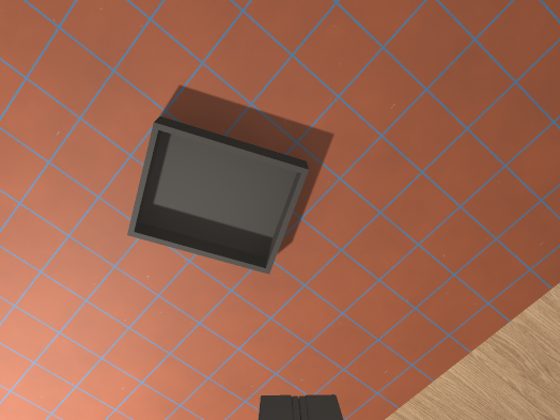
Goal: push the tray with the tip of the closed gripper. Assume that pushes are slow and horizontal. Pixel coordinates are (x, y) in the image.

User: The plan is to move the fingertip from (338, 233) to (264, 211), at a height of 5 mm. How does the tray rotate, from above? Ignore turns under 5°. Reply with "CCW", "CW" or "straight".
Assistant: straight
